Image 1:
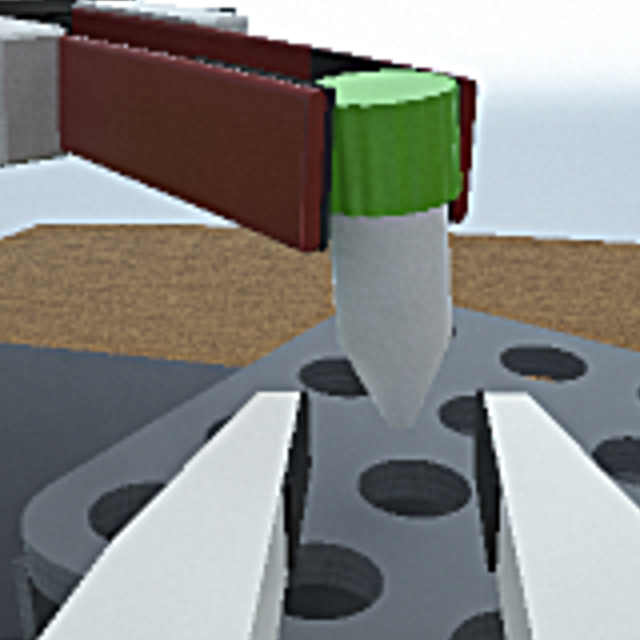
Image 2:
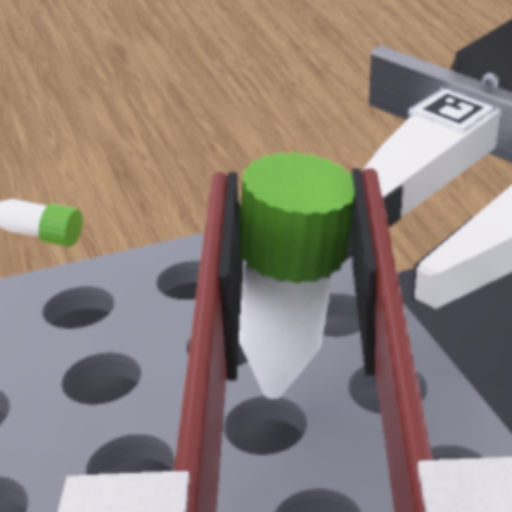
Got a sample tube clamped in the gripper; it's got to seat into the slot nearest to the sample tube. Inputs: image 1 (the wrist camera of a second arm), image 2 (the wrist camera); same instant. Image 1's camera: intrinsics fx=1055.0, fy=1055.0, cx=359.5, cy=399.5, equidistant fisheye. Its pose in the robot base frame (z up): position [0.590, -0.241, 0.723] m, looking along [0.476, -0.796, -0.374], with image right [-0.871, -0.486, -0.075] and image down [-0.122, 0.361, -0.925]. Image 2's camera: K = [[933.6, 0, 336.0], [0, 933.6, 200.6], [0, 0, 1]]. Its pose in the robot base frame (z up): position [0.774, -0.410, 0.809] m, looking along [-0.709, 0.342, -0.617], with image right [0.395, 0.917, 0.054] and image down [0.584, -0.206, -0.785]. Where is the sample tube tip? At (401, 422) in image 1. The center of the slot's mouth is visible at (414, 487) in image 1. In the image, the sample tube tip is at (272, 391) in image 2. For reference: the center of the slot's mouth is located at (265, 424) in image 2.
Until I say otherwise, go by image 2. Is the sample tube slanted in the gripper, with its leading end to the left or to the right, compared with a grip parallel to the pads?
left
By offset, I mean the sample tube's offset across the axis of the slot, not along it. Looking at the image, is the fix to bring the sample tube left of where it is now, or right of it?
The fix is to bring it left.
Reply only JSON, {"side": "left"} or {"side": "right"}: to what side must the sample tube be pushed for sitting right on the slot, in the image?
{"side": "left"}
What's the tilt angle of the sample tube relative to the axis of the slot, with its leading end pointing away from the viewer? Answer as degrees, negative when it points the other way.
2
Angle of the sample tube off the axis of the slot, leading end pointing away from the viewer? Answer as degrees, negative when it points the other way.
2
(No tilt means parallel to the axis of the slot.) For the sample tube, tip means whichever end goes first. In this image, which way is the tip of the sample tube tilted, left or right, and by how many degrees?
Left, 8 degrees
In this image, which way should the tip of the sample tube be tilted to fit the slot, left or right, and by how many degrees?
Right, 8 degrees
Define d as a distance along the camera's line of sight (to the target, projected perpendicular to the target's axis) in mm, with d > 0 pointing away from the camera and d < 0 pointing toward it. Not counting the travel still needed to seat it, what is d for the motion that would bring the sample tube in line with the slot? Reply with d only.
2
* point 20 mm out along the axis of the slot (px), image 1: (425, 367)
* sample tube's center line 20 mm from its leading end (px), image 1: (392, 298)
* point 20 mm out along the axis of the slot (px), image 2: (261, 349)
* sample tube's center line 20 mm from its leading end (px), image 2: (283, 314)
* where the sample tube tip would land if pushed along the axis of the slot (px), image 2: (274, 430)
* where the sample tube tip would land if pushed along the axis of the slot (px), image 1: (396, 485)
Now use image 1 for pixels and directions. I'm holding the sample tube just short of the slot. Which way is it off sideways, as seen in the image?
Left.
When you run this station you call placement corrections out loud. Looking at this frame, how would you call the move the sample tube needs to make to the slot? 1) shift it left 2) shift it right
2
